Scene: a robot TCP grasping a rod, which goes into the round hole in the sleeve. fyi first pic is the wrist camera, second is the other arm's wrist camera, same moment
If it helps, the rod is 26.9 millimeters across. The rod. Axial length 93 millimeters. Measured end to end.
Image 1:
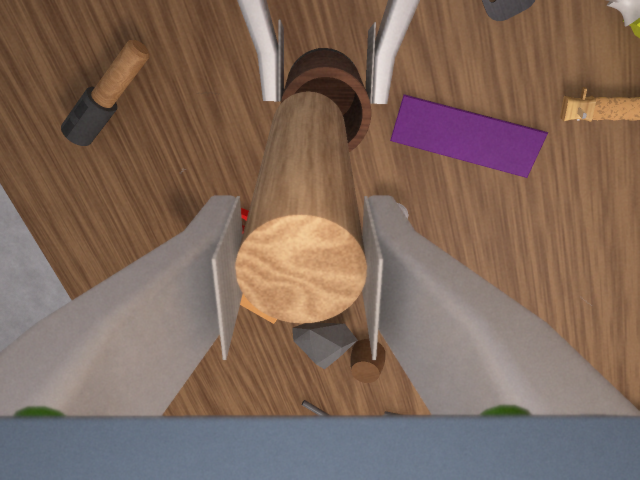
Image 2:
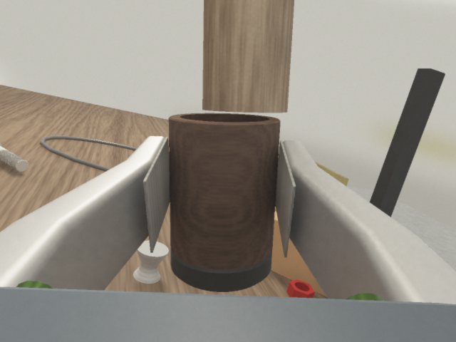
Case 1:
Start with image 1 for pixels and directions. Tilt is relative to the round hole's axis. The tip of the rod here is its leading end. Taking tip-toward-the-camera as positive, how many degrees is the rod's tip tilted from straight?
2 degrees

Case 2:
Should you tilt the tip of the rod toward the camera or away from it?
away

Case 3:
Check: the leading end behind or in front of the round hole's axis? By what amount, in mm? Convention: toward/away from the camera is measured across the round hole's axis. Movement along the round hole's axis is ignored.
4 mm behind

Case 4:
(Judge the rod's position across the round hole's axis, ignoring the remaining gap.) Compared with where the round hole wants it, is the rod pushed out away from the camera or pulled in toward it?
Pushed out

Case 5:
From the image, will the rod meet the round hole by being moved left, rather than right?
No
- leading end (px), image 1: [308, 128]
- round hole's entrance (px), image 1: [325, 115]
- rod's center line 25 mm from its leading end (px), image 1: [307, 152]
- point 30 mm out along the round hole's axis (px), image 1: [326, 140]
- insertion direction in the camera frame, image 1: [-0.01, -0.48, 0.87]
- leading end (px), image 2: [244, 110]
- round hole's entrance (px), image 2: [224, 117]
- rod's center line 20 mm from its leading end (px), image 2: [247, 44]
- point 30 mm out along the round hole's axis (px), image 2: [227, 12]
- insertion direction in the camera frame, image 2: [-0.03, 0.97, 0.24]
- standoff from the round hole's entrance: 2 mm
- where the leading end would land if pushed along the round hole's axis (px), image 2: [244, 116]
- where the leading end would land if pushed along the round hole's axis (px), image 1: [308, 127]

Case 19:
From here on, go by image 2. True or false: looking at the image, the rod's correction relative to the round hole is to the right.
False

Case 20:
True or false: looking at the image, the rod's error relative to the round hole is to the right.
True
